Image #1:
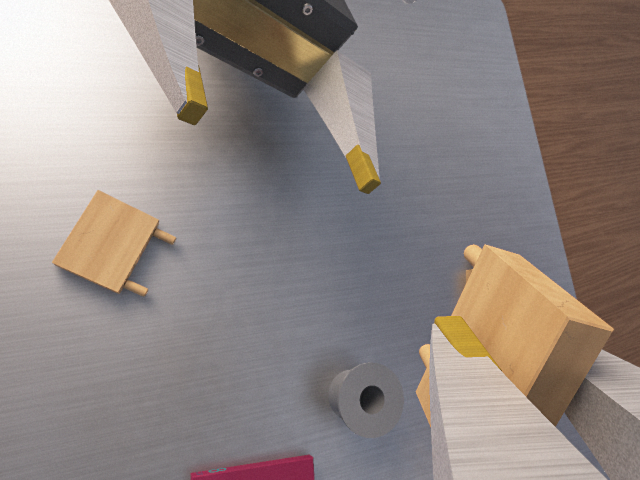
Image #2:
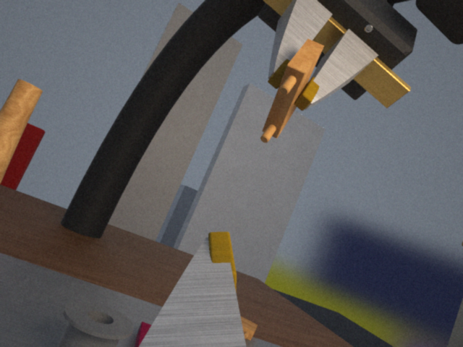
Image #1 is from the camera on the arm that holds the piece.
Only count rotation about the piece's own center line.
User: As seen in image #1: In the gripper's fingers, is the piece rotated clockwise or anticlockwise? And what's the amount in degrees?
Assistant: clockwise, 17°
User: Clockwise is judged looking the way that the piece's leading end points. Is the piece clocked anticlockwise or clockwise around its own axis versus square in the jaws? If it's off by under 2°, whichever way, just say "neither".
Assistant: clockwise
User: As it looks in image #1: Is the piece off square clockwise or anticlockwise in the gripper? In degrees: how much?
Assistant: clockwise, 17°
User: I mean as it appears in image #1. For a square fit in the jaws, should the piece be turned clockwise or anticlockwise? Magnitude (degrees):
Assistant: anticlockwise, 17°
